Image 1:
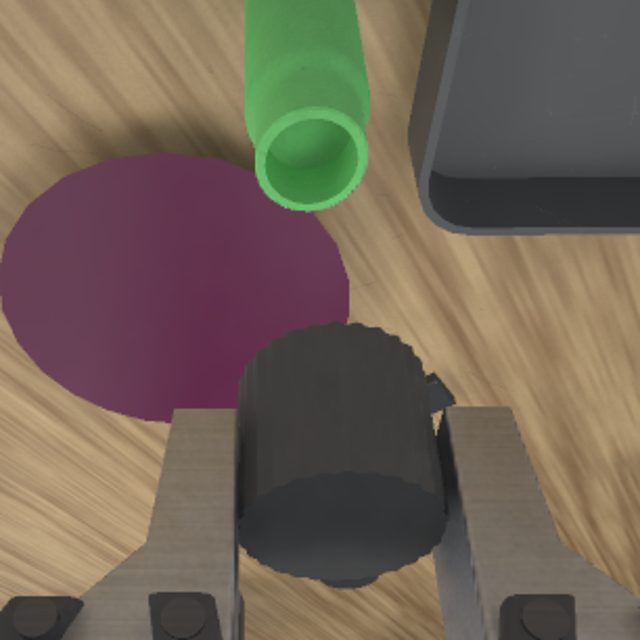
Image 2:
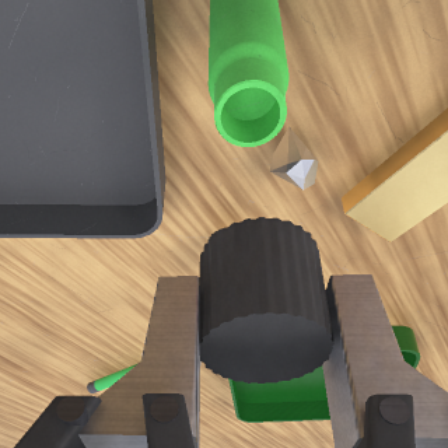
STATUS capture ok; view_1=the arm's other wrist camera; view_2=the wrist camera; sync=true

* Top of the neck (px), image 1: (311,163)
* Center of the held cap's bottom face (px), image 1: (330,390)
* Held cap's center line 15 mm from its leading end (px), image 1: (336,476)
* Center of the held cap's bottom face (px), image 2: (258,261)
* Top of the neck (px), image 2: (250,116)
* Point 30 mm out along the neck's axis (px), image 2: (254,186)
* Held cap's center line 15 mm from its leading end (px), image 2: (262,316)
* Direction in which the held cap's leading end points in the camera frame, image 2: [0.03, -0.83, 0.55]
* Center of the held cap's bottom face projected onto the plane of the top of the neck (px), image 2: (249,116)
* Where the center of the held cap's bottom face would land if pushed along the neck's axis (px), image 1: (312,163)
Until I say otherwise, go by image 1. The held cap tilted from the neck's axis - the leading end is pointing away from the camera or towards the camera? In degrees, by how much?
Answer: 0 deg
